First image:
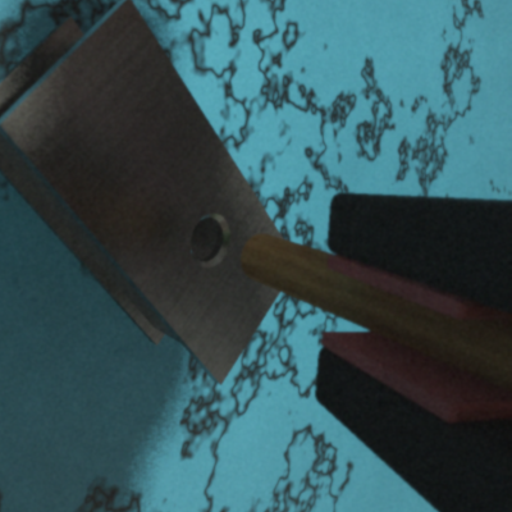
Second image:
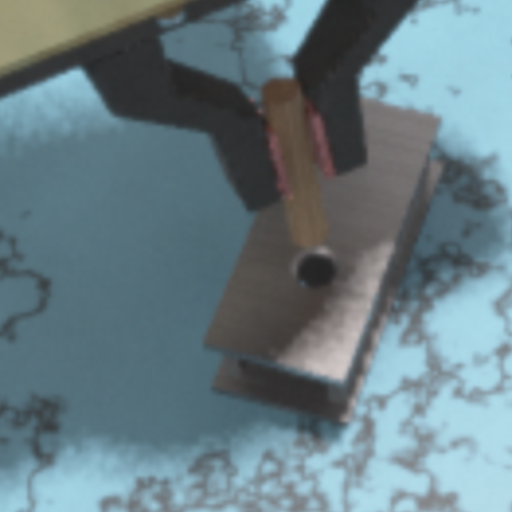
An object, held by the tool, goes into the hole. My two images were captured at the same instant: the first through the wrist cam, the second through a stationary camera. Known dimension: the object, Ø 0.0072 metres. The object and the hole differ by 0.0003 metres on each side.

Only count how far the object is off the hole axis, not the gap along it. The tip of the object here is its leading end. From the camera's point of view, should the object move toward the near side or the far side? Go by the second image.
Toward the near side.

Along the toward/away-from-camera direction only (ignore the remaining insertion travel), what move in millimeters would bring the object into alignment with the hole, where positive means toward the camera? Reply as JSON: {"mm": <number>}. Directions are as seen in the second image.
{"mm": 1}

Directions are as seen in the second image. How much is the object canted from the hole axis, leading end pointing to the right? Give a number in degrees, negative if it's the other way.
3

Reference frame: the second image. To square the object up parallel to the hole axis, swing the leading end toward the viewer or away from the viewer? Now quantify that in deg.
9° away

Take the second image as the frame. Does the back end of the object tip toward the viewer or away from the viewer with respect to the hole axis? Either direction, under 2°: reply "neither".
Away

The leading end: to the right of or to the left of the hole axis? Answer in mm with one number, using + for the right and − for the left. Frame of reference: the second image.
0
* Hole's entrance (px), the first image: [210, 240]
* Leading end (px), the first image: [260, 256]
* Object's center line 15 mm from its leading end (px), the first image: [350, 290]
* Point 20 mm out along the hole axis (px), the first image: [324, 274]
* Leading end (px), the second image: [309, 233]
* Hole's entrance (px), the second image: [315, 267]
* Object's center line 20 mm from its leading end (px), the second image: [295, 162]
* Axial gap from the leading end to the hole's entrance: 11 mm
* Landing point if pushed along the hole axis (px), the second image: [313, 263]
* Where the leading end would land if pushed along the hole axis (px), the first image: [205, 240]
